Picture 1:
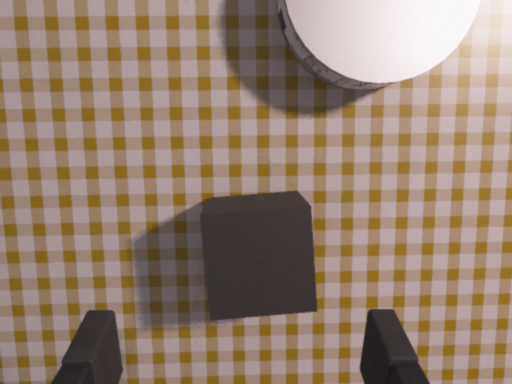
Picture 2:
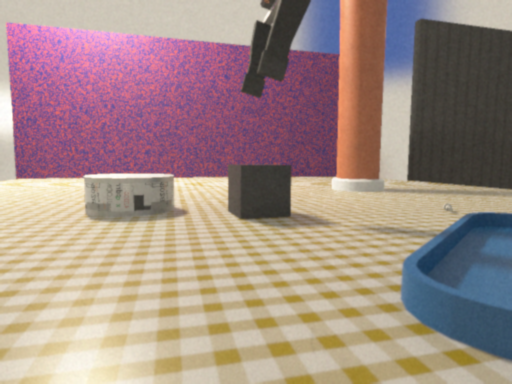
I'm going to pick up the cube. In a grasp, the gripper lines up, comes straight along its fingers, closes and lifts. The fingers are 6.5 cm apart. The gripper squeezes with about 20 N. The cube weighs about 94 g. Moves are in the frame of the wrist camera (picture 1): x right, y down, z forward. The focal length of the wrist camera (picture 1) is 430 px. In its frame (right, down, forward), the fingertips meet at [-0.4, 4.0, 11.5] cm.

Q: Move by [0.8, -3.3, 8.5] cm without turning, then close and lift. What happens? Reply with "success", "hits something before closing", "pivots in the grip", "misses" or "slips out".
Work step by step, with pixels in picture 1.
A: Open fingertips: [194, 207] and [334, 207]
Their height above the table: 2.8 cm
Way in: clear.
The fingers overlap it by 2.2 cm from their tips.
Width at the pads: 4.7 cm
Once gripped, the pads press on it head-on.
Weight: about 94 g
Center of mass: [257, 249]
The pads can hold that.
Answer: success

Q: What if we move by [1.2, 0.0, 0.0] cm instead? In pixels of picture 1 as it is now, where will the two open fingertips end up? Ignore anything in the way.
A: [163, 341] and [406, 339]

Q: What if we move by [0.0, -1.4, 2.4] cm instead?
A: [143, 272] and [344, 272]
